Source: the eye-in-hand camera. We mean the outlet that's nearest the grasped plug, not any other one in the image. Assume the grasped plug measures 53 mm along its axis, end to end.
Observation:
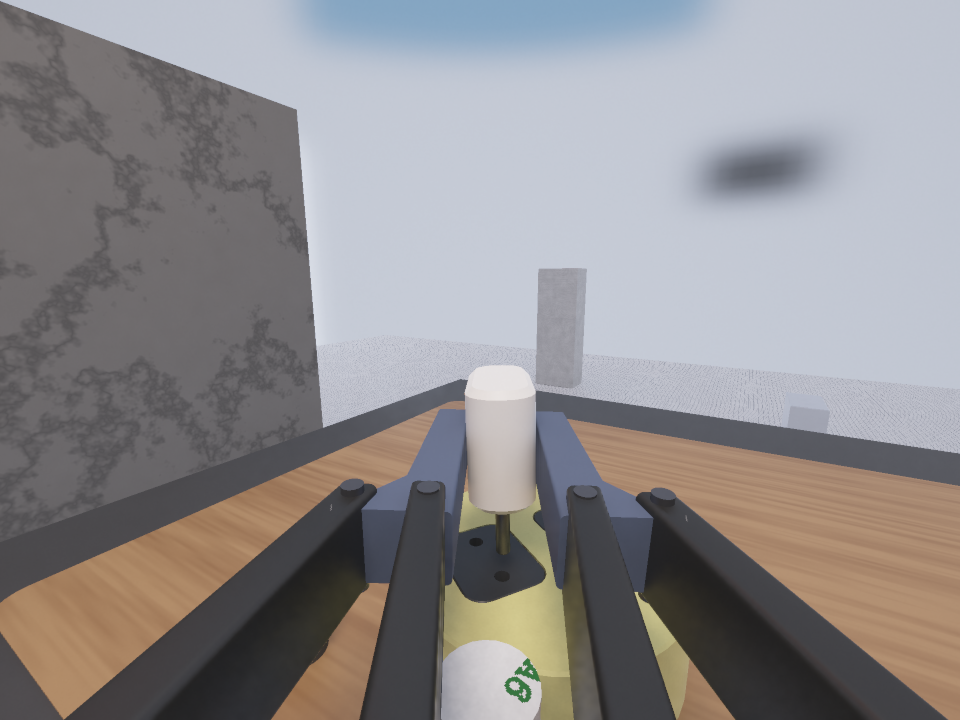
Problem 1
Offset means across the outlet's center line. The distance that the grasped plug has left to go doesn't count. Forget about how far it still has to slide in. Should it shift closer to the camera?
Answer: Yes

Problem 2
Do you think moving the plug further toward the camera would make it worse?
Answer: No

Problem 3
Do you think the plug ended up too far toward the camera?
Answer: No

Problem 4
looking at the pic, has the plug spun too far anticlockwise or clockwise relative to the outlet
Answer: clockwise

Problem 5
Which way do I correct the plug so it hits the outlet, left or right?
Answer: left

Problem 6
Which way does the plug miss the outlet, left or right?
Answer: right

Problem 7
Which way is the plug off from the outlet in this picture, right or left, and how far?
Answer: Right, 4.6 mm
